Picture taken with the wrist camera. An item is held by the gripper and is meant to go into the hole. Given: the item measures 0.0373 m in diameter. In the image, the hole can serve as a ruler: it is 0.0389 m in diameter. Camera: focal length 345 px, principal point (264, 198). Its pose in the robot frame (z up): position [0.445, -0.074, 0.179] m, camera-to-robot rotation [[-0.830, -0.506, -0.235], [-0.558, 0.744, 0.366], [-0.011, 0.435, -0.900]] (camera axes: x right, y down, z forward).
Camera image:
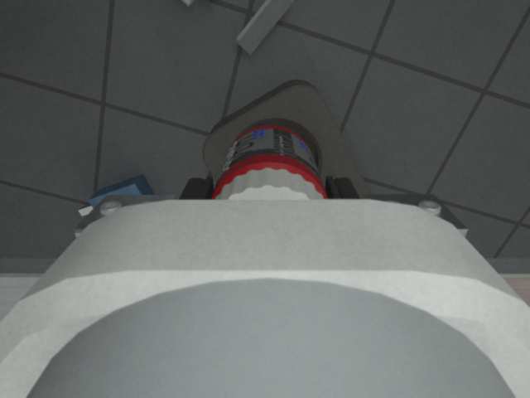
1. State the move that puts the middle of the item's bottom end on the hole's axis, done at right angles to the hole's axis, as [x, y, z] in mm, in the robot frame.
[-3.2, 0.0, 0.0]

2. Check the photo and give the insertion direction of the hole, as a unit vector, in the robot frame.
[0.00, 0.00, -1.00]

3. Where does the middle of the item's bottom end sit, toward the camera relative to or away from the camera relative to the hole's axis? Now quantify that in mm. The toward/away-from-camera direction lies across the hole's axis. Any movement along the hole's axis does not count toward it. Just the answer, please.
toward, 1.9 mm

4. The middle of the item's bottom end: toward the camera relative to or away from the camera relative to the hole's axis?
toward

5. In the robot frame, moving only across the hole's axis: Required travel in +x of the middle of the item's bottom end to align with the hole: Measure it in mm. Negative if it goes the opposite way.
-3.2

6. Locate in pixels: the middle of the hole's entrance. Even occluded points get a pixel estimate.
(275, 165)

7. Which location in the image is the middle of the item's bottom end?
(269, 168)

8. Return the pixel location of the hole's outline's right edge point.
(319, 163)

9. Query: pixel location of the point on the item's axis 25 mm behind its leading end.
(269, 193)

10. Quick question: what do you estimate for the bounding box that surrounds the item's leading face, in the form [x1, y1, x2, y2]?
[229, 129, 308, 203]

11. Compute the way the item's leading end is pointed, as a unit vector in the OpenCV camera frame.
[0.01, -0.44, 0.90]

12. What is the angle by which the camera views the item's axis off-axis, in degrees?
21°

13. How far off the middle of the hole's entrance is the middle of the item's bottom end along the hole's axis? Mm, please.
9.0 mm

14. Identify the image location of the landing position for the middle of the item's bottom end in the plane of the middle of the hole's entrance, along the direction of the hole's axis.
(269, 161)

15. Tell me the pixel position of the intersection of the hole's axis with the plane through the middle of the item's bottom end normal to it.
(275, 172)
